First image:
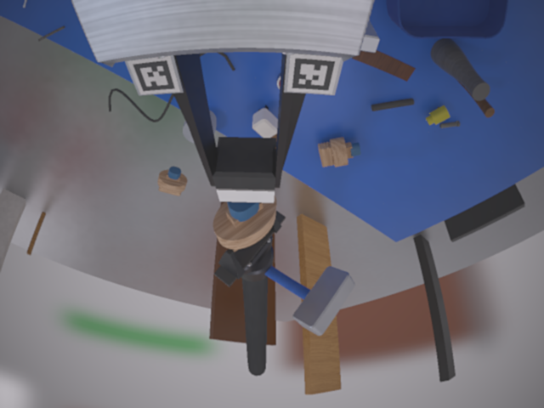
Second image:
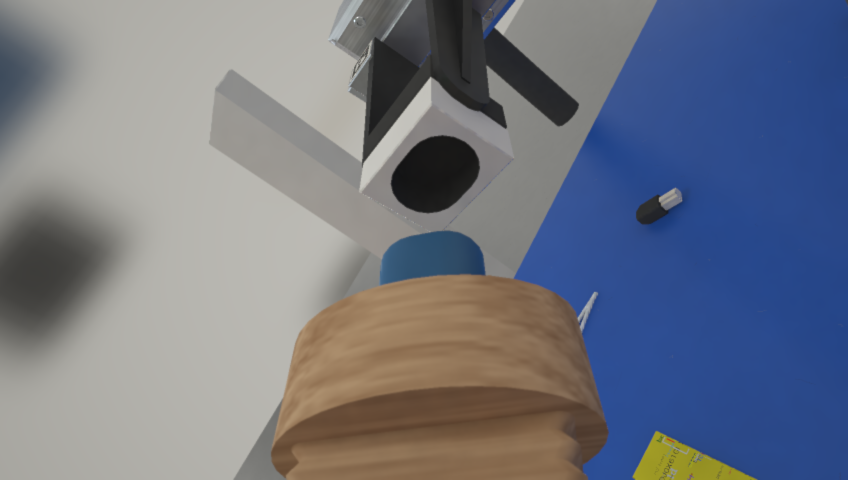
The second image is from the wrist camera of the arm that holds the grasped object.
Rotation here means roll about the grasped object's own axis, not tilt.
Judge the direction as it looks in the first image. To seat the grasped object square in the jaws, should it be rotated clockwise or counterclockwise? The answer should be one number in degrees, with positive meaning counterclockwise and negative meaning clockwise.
13
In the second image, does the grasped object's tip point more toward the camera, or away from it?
away
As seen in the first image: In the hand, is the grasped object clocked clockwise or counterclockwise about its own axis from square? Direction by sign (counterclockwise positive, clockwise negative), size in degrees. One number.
-13
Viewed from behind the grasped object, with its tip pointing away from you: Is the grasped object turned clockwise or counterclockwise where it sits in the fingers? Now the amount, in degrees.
counterclockwise, 13 deg
